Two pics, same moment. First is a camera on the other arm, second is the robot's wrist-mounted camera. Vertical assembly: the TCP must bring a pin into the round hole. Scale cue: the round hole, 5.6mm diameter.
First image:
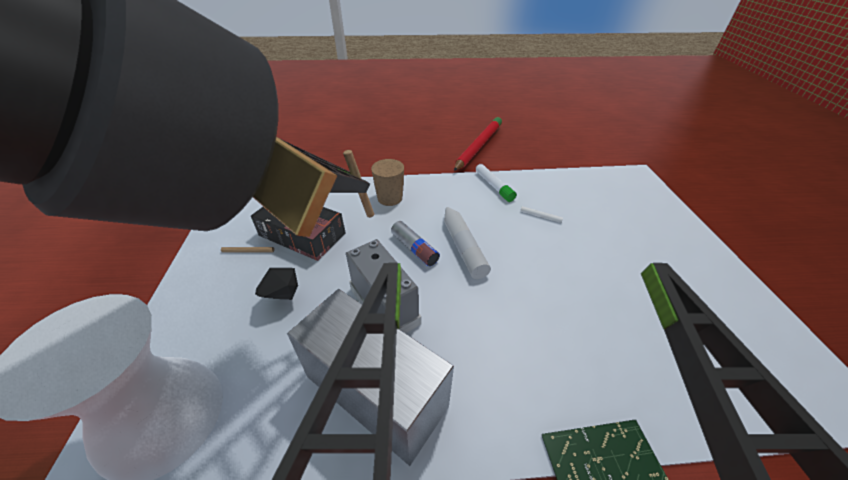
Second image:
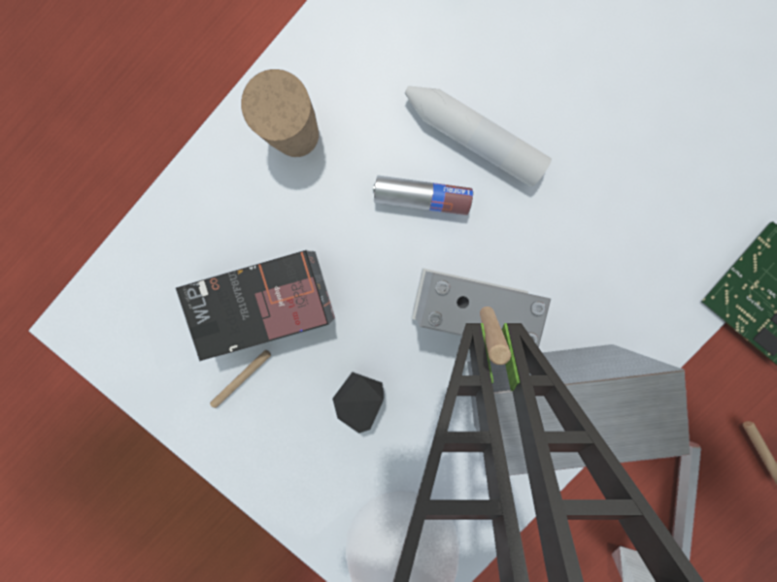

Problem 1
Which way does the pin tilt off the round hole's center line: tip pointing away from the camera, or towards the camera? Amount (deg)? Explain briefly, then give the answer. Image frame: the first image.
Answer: Tip at (370, 215)
30 mm back along its center line: (355, 173)
If it were straight, that would be at (365, 174)
The difference has a component of 2.9 px away from the camera
At about 0.99 px/mm, that's 2.9 / 0.99 = 2.9 mm
Its back end leans asin(2.9 / 30) = 6° that way, so its tip points towards the camera
Final answer: Towards, 6 deg

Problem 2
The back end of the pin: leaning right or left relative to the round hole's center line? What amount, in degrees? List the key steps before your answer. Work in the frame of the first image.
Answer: Tip at (370, 215)
30 mm back along its center line: (355, 173)
If it were straight, that would be at (365, 174)
The difference has a component of 10.2 px left
At about 1.82 px/mm, that's 10.2 / 1.82 = 5.6 mm
Its back end leans asin(5.6 / 30) = 11° that way, so its tip points right
Final answer: Left, 11 deg
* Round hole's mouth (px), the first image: (375, 256)
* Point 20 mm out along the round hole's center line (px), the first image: (372, 235)
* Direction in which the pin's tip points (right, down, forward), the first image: [0.20, 0.76, 0.62]
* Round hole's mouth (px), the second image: (462, 302)
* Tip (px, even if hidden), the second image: (486, 313)
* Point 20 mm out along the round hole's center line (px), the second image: (473, 307)
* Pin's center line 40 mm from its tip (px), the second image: (498, 350)
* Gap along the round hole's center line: 36.7 mm
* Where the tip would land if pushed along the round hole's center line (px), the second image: (464, 302)
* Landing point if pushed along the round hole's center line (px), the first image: (376, 257)
